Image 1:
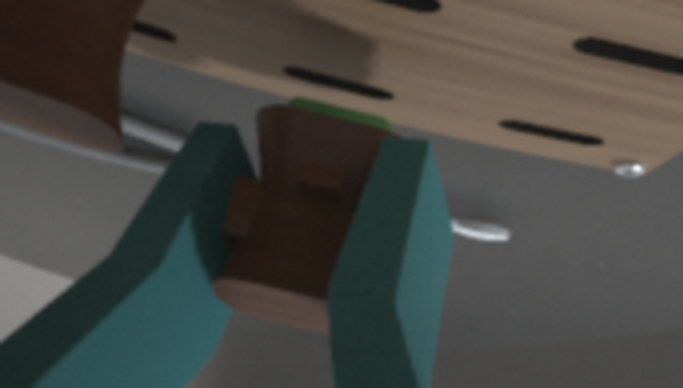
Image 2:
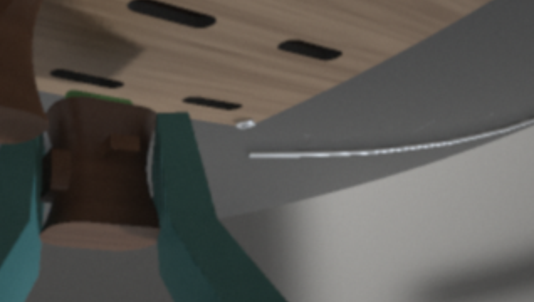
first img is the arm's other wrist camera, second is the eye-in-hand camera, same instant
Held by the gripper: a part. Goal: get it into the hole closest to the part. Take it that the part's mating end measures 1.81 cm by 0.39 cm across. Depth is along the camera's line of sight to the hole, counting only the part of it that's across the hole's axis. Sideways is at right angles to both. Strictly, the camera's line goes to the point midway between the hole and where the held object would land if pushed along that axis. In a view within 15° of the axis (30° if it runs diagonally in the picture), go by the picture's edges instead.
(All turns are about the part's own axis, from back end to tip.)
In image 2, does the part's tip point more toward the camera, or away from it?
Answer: Away

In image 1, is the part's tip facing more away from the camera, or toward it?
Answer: Away

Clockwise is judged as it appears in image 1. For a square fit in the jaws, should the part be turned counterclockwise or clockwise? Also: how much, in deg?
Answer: Counterclockwise, 22°

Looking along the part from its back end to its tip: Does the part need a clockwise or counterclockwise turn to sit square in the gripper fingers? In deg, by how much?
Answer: Counterclockwise, 22°

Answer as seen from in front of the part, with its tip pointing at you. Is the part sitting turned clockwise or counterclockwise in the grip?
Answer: Counterclockwise

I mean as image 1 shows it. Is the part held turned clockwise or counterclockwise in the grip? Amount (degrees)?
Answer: Clockwise, 22°
